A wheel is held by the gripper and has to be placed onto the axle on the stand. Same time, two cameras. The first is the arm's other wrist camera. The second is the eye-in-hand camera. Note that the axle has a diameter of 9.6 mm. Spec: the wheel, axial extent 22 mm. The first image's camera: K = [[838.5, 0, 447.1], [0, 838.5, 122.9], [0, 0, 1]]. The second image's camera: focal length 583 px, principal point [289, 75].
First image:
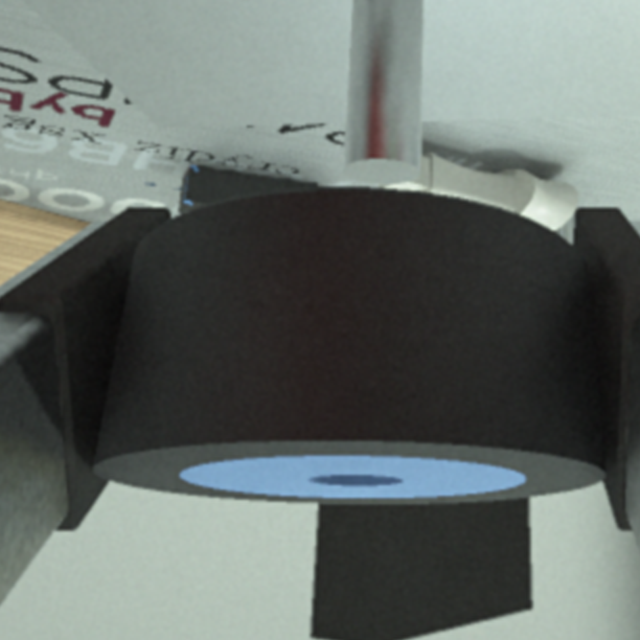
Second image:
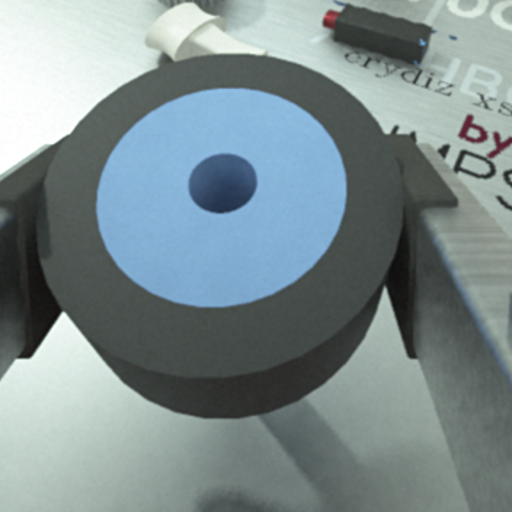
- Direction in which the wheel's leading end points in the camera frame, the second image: [0.00, 0.66, 0.75]
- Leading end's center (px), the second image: [233, 250]
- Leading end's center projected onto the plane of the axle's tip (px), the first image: [370, 169]
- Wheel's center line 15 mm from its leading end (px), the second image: [226, 206]
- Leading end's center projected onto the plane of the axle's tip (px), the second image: [237, 289]
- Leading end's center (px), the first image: [366, 276]
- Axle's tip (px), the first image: [381, 172]
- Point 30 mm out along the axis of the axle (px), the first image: [371, 430]
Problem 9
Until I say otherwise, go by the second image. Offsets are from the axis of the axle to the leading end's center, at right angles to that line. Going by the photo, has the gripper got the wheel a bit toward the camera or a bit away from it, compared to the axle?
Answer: A bit toward the camera, 1.3 mm.
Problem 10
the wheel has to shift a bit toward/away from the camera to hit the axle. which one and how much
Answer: away, 1.3 mm
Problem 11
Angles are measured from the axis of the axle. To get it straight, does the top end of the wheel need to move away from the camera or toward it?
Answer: Away
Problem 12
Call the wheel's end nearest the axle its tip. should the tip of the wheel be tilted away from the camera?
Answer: no
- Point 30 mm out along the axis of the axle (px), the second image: [219, 183]
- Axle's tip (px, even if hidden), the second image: [231, 283]
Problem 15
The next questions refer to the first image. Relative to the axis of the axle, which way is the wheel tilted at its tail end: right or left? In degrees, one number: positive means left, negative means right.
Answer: 0
